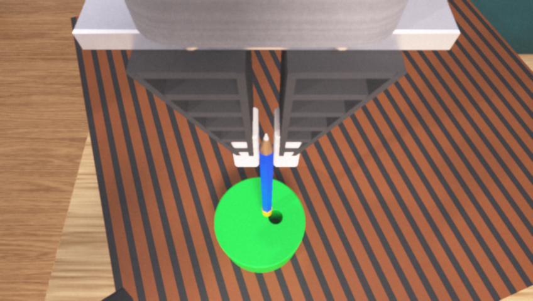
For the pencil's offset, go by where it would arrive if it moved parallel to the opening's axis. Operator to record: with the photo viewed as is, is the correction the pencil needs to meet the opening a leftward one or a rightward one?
Rightward

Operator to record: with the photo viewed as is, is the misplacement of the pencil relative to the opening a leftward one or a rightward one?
Leftward

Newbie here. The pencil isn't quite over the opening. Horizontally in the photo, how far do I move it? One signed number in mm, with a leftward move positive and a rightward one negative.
-6 mm

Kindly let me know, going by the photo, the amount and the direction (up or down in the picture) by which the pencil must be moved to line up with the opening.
Down, 2 mm
